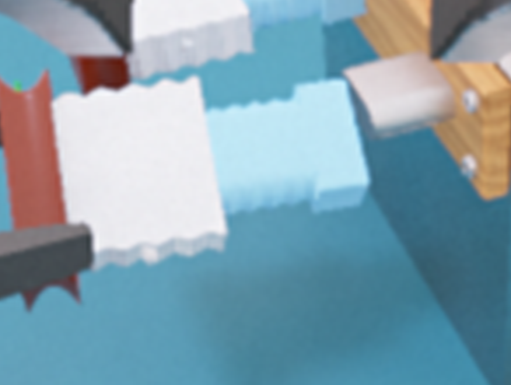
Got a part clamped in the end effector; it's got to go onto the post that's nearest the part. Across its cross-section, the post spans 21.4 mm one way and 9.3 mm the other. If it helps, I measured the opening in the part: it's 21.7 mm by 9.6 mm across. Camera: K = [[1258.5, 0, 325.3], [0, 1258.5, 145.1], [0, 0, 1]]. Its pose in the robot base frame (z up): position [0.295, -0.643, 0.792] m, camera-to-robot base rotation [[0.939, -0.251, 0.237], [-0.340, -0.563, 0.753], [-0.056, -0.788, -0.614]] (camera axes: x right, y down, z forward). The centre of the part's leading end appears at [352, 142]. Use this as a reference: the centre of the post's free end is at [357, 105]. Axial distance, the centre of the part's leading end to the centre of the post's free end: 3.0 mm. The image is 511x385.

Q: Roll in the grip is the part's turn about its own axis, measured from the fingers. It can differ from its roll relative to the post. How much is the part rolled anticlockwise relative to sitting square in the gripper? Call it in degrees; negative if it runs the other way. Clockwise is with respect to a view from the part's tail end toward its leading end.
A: -30
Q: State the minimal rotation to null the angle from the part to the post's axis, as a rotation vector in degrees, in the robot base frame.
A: [0, -3, 7]
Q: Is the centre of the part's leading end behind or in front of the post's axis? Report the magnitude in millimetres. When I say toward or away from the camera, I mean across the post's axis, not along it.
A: Hard to tell from this view: somewhere between 3 mm in front and 9 mm behind. I'd look again from closer, or from another side.
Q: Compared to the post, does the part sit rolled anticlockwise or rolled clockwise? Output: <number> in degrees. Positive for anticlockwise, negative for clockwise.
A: -30
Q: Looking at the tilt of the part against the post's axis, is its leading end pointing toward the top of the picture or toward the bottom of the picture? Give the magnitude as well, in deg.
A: down, 7°
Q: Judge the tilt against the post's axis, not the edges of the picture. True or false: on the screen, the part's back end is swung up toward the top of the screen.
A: True
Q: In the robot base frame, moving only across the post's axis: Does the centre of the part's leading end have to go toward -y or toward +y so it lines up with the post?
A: +y
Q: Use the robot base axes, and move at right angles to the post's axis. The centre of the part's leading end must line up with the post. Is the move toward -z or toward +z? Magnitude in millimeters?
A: +z, 6 mm
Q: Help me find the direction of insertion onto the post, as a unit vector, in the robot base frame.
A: [1.00, 0.00, 0.00]
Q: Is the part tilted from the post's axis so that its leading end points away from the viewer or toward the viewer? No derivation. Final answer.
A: toward
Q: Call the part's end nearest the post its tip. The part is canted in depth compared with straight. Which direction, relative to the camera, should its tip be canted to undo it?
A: Away from the camera
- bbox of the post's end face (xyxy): [340, 71, 374, 140]
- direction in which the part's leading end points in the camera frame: [0.97, -0.14, 0.18]
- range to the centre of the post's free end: 28.0 cm
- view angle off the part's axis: 78°
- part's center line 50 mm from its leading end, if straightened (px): [133, 200]
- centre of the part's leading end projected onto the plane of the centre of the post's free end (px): [365, 138]
